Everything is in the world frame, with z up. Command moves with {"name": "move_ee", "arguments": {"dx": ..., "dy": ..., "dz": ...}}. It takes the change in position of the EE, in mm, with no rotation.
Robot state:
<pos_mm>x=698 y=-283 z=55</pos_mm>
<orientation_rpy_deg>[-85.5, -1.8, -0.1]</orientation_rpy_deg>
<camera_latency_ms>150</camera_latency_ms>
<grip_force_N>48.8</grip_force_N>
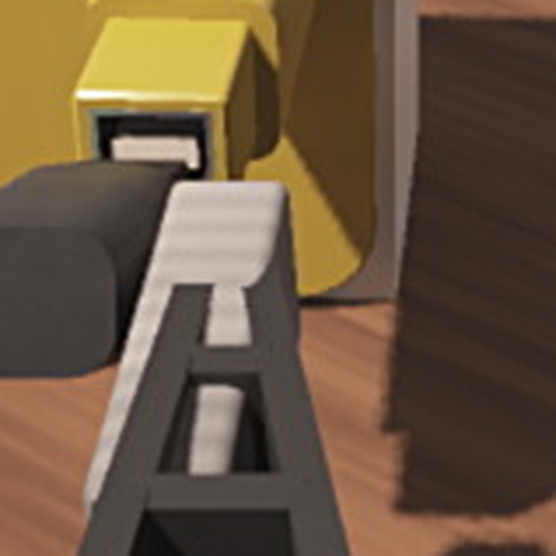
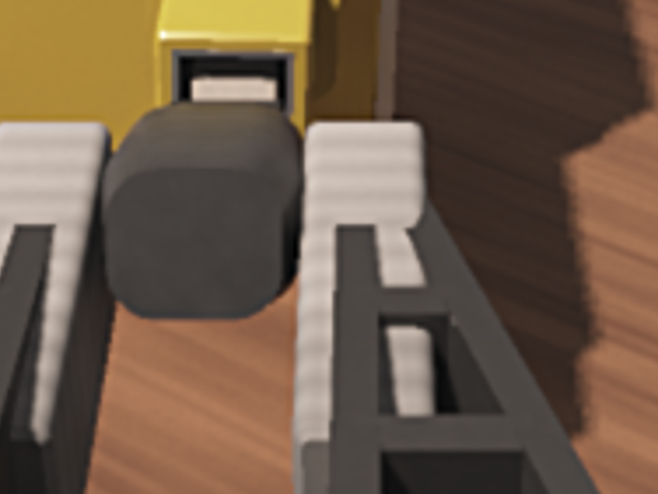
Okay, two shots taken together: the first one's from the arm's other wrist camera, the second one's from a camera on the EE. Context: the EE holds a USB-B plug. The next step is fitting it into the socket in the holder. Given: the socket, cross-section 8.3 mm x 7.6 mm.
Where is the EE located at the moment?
x=698 y=-283 z=55
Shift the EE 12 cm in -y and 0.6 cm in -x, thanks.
{"name": "move_ee", "arguments": {"dx": -6, "dy": -120, "dz": 0}}
